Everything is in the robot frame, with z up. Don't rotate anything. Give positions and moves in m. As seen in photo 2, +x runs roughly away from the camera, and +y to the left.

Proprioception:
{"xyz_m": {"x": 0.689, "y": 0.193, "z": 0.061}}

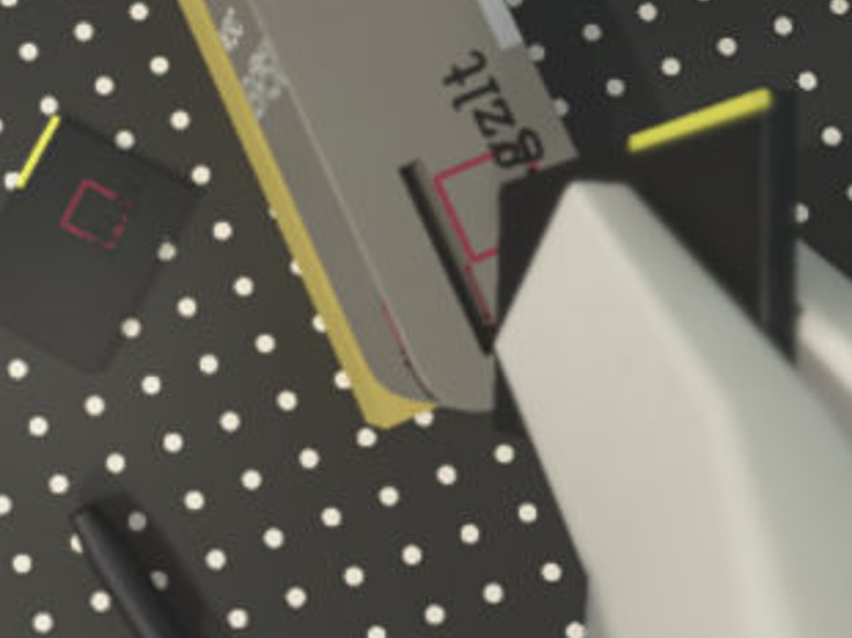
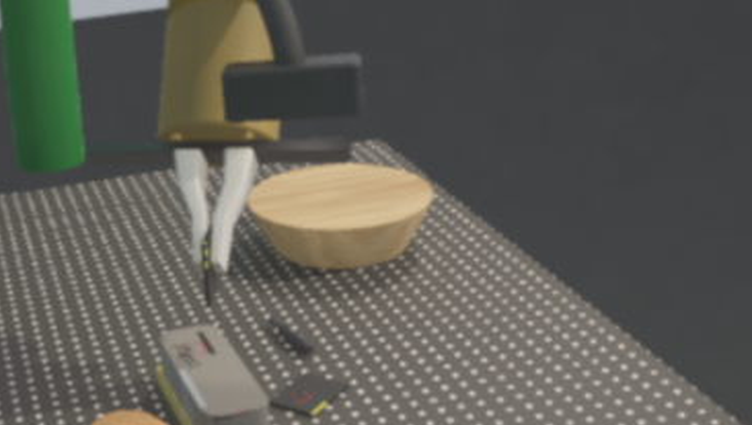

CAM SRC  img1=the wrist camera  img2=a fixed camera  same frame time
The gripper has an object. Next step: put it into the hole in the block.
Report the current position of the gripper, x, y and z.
{"x": 0.689, "y": 0.193, "z": 0.061}
